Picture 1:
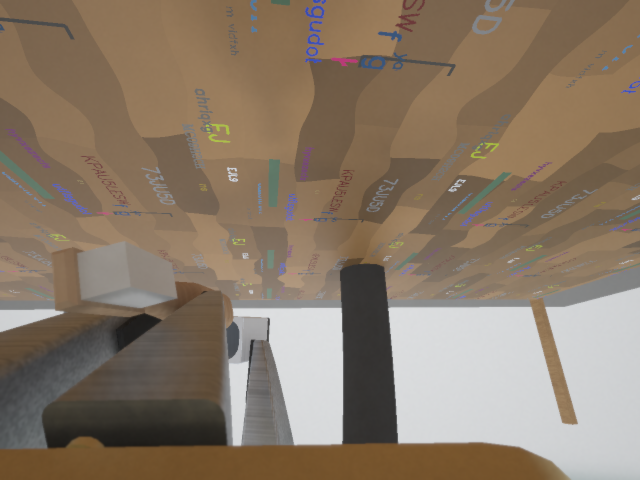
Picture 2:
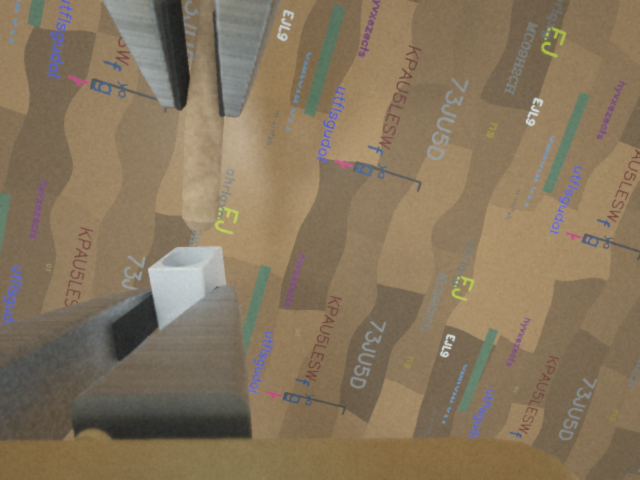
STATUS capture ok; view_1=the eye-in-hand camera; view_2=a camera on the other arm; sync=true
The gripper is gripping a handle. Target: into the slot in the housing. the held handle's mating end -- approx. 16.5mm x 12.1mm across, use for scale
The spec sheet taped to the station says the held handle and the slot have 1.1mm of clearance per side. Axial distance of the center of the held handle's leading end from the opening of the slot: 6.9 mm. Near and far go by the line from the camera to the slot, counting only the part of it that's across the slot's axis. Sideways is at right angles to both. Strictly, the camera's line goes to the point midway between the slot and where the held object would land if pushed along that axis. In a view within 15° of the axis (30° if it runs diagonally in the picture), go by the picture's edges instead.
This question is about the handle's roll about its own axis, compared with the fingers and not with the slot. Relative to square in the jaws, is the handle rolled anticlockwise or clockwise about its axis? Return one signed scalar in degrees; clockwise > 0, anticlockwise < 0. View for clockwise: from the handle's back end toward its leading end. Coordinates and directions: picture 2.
-14

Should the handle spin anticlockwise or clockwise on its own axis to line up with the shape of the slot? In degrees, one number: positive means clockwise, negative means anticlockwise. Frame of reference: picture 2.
17

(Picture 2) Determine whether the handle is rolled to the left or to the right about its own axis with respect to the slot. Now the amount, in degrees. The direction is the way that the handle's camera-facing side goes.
right, 17°

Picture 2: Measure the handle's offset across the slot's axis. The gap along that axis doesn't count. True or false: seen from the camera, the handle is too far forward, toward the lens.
False

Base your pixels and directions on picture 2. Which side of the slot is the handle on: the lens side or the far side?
the far side

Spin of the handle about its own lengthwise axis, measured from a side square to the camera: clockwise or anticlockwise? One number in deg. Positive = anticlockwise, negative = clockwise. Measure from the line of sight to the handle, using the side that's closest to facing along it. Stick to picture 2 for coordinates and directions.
-2

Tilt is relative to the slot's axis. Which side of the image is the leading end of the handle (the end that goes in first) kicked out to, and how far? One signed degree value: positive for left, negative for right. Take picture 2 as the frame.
9°
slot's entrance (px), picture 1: x=224, y=339
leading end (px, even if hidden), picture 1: x=221, y=312
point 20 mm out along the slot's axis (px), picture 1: x=203, y=341
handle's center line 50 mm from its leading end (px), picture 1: x=177, y=302
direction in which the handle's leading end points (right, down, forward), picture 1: [0.01, 0.26, 0.96]
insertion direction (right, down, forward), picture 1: [0.17, 0.23, 0.96]
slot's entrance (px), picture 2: x=187, y=256
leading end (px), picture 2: x=200, y=227
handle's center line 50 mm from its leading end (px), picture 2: x=207, y=79
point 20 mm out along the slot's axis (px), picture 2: x=179, y=197
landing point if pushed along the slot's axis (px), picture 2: x=202, y=244
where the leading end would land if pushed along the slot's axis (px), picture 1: x=228, y=312

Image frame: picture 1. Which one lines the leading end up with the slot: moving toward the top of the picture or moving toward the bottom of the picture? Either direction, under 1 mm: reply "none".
down

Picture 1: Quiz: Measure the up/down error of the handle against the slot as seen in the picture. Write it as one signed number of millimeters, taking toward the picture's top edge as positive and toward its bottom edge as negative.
+12.4 mm
